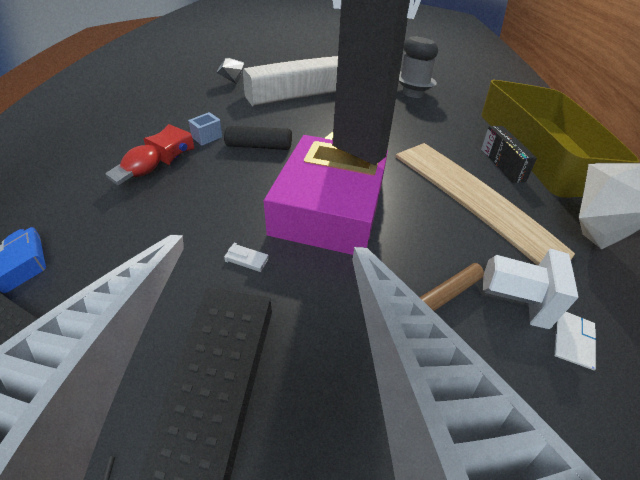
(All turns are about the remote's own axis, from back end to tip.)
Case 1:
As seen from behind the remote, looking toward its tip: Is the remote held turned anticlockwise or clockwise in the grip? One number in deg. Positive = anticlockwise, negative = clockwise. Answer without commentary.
-23
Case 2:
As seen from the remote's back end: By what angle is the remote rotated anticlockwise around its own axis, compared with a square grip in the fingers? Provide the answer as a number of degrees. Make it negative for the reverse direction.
-23
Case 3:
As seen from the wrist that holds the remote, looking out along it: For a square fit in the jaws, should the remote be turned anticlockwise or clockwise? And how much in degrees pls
23 degrees anticlockwise
